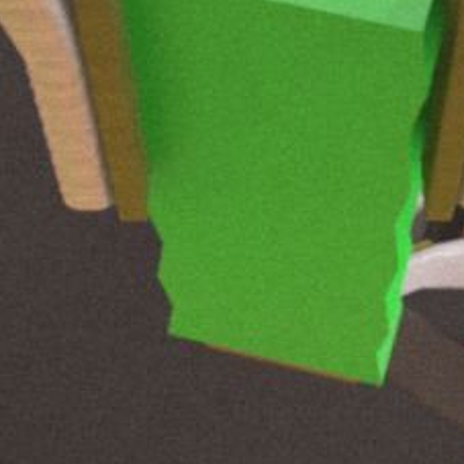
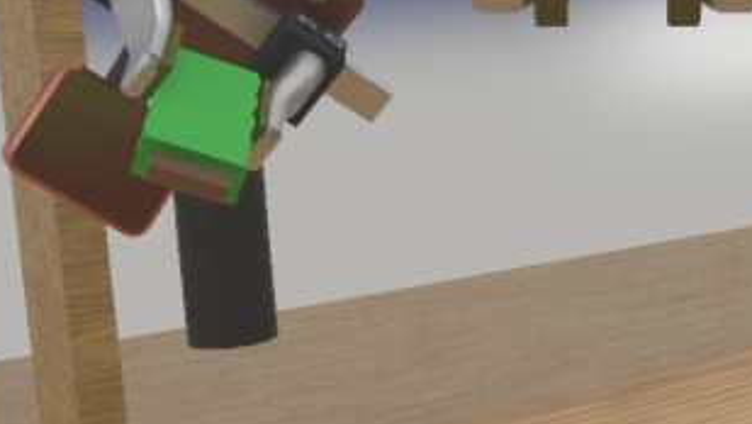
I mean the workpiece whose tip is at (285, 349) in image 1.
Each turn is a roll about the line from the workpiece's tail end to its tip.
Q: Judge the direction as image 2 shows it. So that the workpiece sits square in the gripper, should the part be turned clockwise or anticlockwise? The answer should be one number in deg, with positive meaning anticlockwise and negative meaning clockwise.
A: -16
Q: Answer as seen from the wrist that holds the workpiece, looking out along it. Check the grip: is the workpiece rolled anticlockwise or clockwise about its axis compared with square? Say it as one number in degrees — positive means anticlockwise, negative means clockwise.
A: -16
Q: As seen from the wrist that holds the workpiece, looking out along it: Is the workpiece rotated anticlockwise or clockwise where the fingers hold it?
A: clockwise
